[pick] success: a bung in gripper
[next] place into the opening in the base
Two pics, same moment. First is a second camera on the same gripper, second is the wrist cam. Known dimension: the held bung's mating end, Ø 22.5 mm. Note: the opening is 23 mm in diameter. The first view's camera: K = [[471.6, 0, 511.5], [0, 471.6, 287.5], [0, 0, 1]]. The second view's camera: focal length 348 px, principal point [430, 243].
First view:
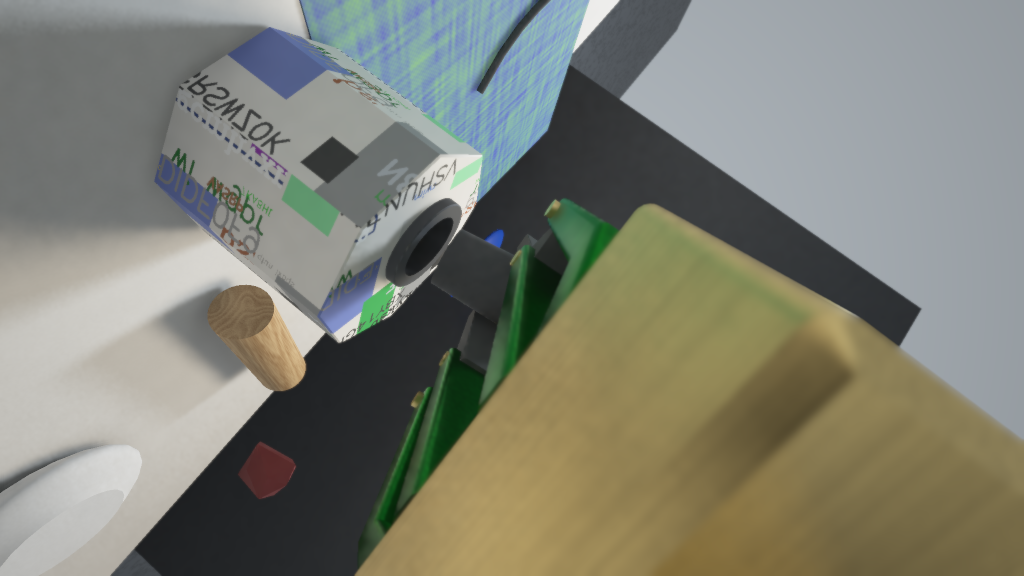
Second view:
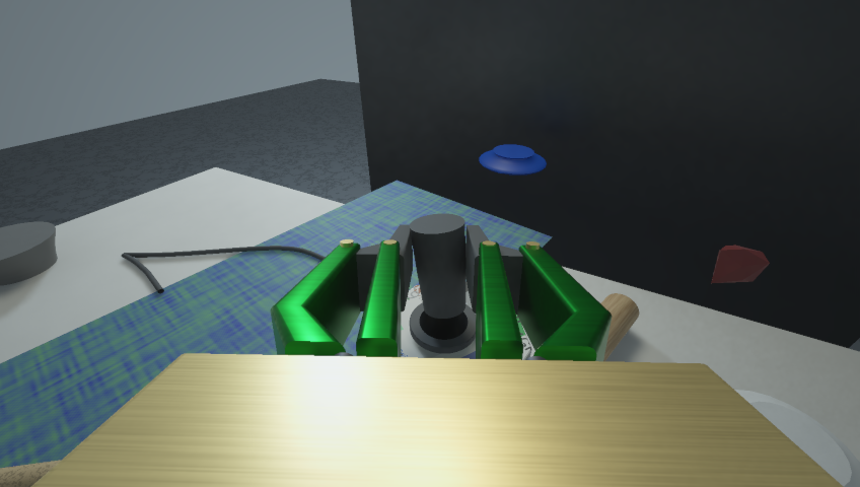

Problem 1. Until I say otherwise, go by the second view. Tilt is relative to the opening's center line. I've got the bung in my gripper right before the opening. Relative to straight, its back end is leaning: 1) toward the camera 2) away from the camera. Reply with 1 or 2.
2

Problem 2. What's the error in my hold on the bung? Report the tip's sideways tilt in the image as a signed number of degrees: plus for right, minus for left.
6°

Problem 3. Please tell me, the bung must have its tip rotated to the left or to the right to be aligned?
To the left.

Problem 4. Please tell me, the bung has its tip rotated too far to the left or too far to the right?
Too far to the right.

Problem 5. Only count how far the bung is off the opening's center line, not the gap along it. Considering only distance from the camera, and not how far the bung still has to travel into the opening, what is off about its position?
It is too far from the camera

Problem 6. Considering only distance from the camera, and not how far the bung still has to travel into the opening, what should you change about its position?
Move it closer to the camera

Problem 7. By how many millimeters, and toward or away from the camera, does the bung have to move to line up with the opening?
4.9 mm toward the camera.
